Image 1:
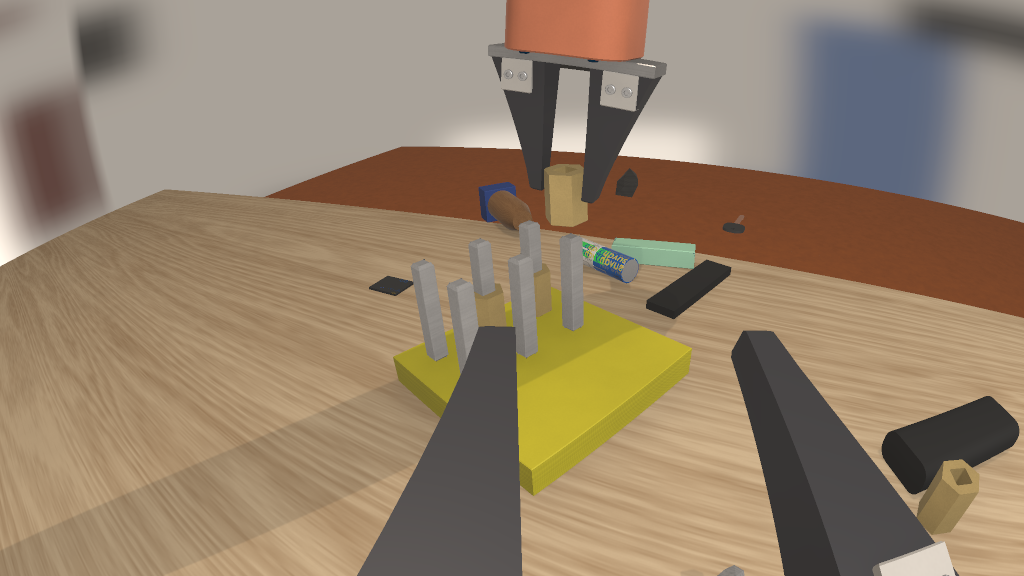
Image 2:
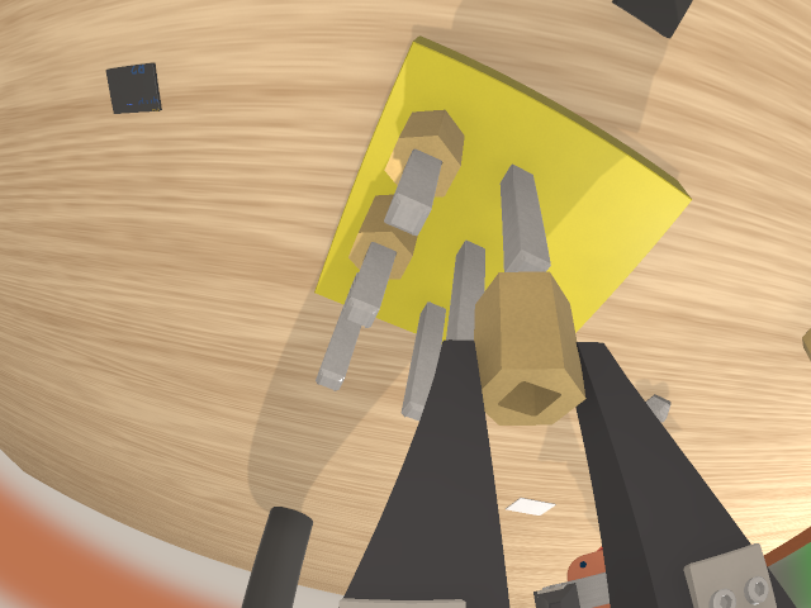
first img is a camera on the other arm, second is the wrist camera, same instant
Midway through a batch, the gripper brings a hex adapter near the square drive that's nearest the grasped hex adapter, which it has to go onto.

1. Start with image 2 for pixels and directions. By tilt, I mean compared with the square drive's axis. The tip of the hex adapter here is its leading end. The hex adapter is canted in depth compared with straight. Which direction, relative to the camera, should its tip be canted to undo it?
Away from the camera

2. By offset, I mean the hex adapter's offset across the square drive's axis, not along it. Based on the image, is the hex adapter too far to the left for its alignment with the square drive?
Yes

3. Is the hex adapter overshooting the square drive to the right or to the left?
left

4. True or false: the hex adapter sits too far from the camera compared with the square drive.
True
